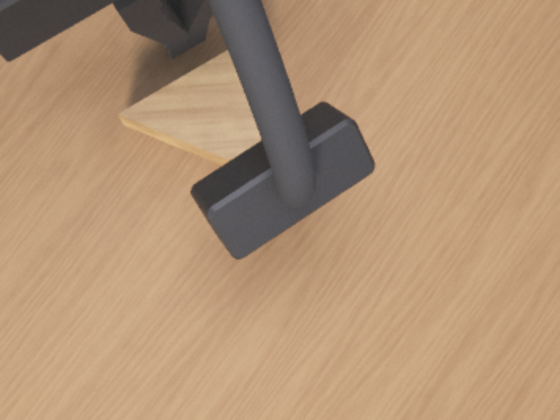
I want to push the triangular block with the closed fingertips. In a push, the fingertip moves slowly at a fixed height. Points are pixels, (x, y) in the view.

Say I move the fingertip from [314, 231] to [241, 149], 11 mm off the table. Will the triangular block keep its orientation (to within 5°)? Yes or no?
Yes
